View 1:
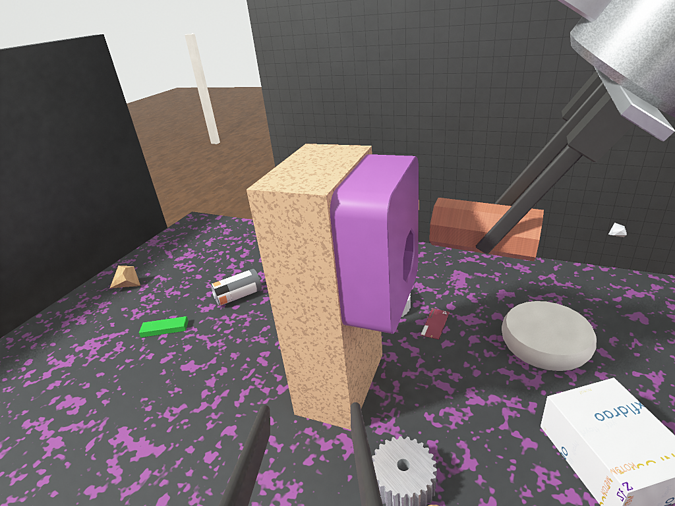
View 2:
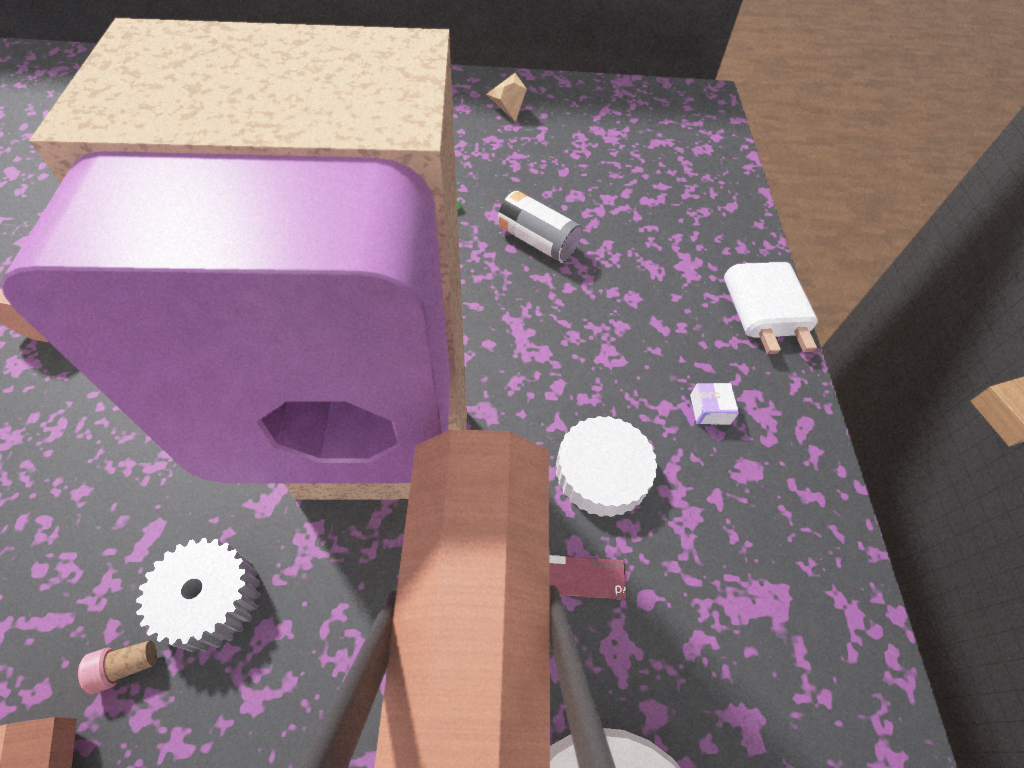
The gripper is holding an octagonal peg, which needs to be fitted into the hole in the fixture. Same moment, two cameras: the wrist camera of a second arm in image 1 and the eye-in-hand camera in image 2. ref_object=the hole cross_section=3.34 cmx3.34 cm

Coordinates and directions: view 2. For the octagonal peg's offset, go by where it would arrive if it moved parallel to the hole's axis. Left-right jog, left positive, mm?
39.4 mm
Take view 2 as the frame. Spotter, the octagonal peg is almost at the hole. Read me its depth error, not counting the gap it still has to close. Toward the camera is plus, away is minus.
+12.0 mm
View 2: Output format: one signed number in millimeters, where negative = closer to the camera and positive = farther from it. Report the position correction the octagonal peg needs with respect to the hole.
12.0
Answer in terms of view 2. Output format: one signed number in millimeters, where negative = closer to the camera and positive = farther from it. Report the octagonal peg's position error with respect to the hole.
-12.0
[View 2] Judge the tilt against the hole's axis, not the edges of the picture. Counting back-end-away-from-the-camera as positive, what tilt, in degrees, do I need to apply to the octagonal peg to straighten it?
-2 degrees
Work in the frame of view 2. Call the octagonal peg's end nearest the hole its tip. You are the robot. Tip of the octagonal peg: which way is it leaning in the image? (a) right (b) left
a
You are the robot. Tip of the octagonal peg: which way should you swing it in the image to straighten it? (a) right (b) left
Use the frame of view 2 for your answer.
b
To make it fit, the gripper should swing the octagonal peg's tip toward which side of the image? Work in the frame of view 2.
Left
